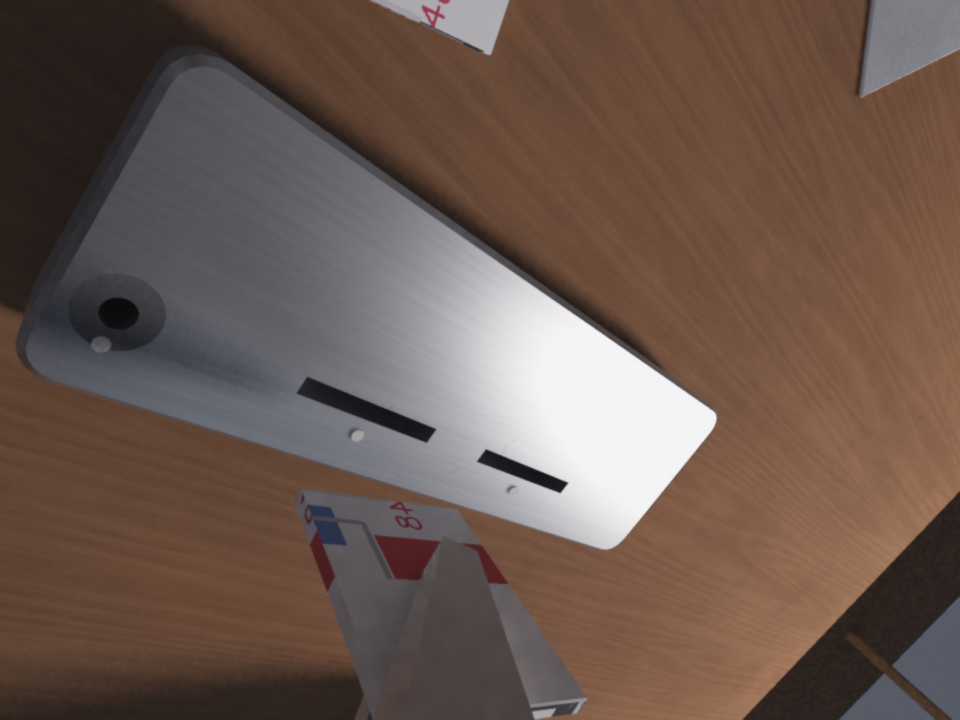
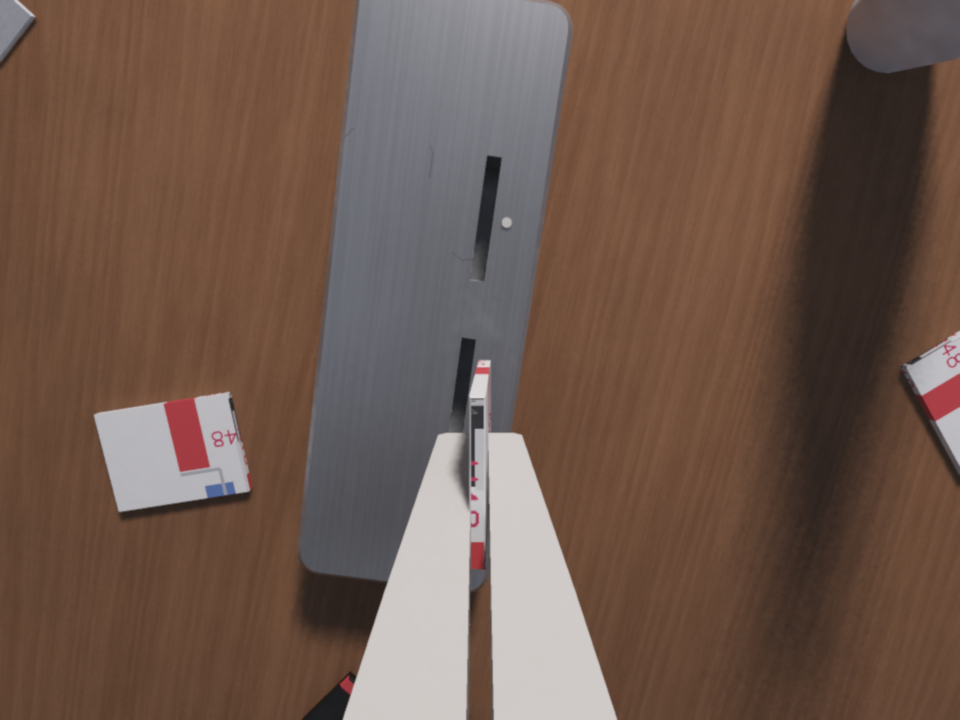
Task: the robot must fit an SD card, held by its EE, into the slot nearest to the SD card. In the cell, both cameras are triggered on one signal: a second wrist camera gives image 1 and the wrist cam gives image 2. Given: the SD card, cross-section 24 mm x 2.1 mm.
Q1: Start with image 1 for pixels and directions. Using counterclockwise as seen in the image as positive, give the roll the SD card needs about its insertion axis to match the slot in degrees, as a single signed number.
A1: -8
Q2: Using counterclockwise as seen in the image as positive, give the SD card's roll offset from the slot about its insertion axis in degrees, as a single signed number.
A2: 8
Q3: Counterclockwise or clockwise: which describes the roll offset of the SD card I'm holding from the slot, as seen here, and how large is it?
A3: Counterclockwise, 8°.
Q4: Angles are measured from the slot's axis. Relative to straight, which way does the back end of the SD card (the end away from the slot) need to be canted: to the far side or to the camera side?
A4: Far side
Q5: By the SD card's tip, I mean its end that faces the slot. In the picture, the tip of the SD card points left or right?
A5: left
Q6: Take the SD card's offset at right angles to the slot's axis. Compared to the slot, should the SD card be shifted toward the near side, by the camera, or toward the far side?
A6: Toward the near side, 1.9 mm.
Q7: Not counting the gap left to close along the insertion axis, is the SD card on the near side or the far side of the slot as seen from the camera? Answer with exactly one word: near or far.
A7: far
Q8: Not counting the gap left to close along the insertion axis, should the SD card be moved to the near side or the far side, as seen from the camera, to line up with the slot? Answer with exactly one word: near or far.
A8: near
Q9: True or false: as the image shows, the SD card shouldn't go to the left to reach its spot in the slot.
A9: True
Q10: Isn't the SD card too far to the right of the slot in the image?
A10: No
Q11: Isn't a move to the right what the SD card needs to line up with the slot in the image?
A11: Yes
